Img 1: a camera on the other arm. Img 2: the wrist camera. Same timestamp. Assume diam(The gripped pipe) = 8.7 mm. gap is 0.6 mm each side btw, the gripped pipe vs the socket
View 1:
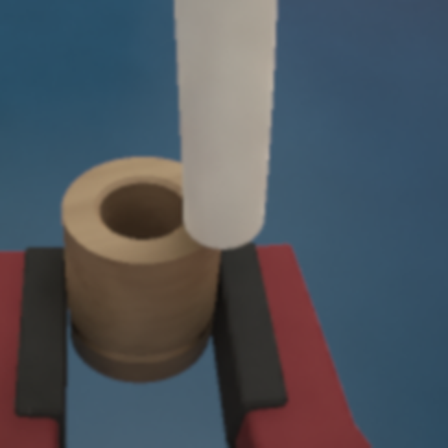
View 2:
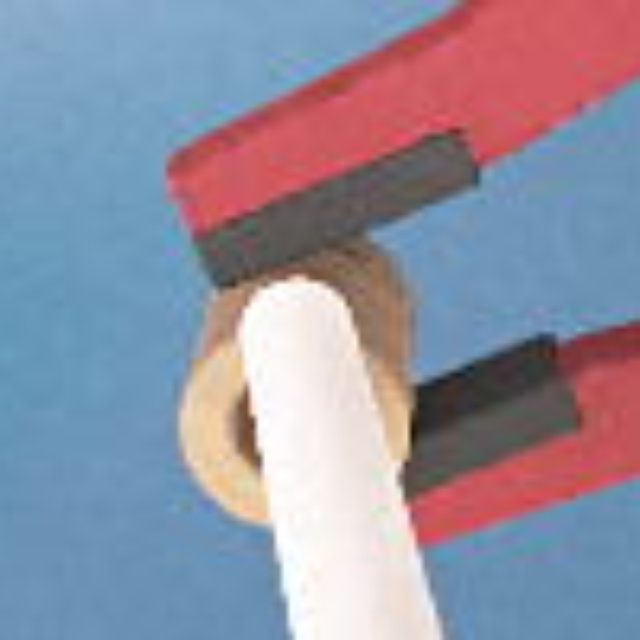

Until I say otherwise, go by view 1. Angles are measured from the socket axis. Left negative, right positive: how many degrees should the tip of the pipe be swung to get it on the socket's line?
-3°
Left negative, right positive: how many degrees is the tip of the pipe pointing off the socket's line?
3°
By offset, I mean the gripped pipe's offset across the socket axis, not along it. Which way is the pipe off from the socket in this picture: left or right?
right
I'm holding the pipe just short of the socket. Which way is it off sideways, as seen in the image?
Right.
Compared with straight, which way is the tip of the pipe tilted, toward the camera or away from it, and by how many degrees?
Away from the camera, 9°
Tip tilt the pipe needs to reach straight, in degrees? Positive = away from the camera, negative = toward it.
-9°
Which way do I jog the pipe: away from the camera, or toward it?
away
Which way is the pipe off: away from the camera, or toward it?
toward
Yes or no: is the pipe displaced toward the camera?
Yes
